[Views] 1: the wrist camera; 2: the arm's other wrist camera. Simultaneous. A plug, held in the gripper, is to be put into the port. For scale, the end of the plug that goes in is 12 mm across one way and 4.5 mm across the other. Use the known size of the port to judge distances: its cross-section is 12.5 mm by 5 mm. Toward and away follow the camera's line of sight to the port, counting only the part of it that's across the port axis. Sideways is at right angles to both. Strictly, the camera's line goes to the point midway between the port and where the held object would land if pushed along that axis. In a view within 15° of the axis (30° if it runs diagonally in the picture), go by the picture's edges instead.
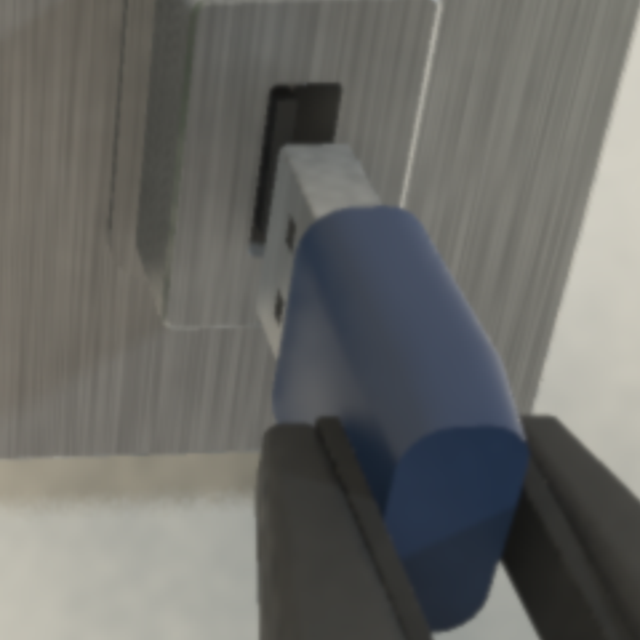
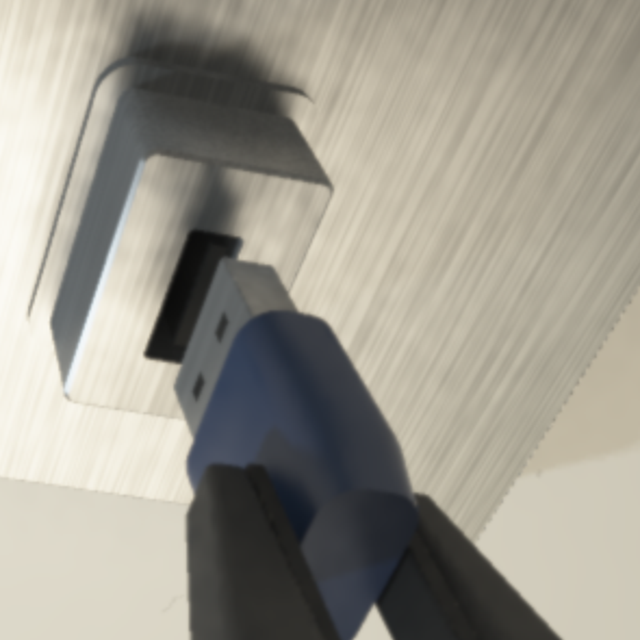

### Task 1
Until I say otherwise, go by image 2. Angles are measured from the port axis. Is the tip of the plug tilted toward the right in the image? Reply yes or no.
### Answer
no

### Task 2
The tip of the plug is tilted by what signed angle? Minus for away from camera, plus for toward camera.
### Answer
-2°

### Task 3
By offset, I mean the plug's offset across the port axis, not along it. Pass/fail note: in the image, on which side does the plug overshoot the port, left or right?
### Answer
Right
